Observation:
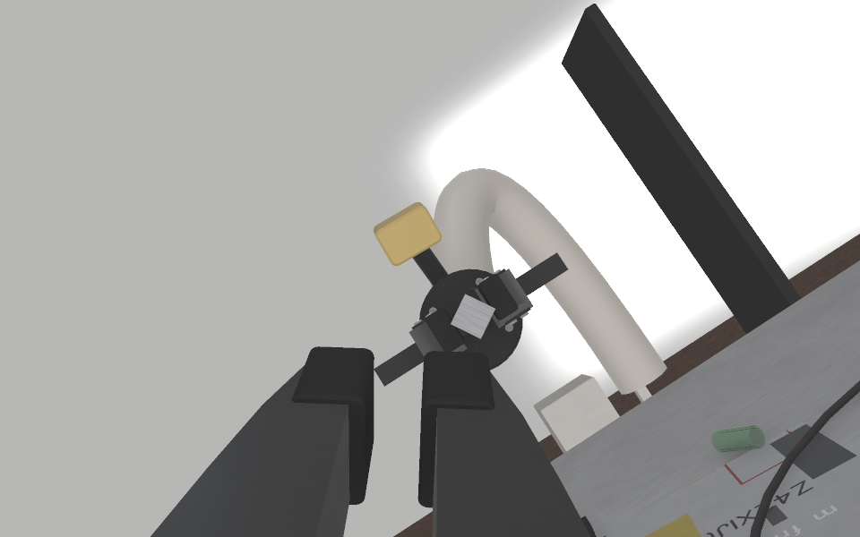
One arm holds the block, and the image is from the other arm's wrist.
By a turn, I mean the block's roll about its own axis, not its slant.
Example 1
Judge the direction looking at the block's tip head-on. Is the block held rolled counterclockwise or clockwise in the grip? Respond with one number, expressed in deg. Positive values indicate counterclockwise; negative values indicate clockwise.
32
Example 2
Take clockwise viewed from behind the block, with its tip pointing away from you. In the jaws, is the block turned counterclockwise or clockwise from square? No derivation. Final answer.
Clockwise
